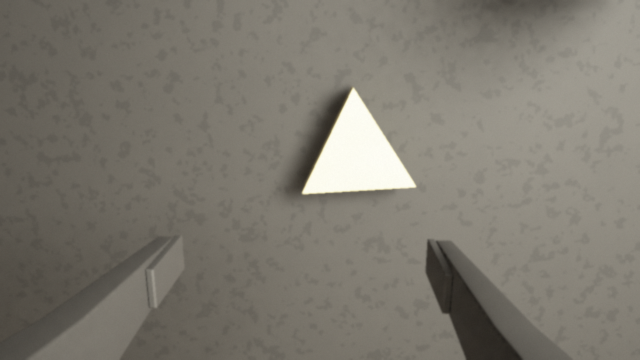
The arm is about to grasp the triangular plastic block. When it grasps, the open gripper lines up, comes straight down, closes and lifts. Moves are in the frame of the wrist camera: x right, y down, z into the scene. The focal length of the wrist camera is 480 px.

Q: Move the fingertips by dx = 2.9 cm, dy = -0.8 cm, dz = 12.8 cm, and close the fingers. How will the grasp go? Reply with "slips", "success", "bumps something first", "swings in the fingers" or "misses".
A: misses

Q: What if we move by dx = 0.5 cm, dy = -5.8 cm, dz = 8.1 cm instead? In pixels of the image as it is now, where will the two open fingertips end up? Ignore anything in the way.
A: (238, 115) and (401, 116)

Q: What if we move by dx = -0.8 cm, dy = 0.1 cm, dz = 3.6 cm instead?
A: (189, 240) and (387, 243)

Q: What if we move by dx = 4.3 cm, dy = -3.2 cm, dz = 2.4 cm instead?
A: (311, 162) and (524, 164)

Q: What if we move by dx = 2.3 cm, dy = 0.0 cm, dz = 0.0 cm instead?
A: (251, 251) and (494, 255)

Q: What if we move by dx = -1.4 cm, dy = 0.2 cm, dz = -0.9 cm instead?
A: (134, 260) and (389, 264)

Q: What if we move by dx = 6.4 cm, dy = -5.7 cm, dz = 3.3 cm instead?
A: (361, 101) and (565, 102)

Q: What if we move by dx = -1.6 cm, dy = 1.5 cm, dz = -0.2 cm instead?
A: (135, 297) and (380, 302)

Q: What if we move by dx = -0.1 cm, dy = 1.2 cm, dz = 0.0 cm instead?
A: (181, 286) and (423, 290)
